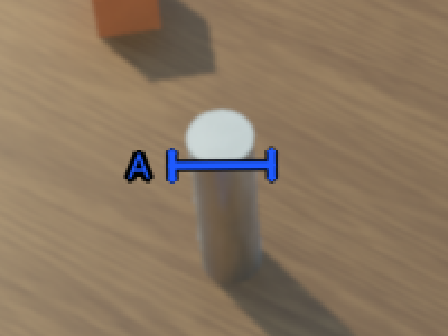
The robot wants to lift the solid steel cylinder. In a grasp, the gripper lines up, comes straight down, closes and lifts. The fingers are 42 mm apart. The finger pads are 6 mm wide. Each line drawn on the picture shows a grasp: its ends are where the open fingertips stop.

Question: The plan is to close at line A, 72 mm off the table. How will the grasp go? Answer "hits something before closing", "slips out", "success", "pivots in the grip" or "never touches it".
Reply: success
